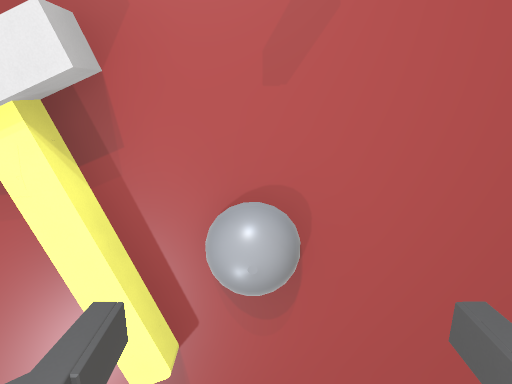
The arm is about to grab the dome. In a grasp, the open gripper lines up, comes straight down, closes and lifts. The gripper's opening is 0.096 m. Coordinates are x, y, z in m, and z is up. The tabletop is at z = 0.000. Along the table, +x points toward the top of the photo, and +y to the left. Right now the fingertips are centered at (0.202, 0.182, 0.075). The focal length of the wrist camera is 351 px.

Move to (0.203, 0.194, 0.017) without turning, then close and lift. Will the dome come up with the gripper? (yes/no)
no

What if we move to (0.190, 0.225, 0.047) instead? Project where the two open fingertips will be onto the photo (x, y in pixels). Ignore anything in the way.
(45, 303) and (295, 303)

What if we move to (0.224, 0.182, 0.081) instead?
(110, 265) and (474, 265)

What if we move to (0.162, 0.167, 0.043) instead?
(200, 355) and (431, 355)

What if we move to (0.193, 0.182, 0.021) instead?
(171, 263) and (383, 263)
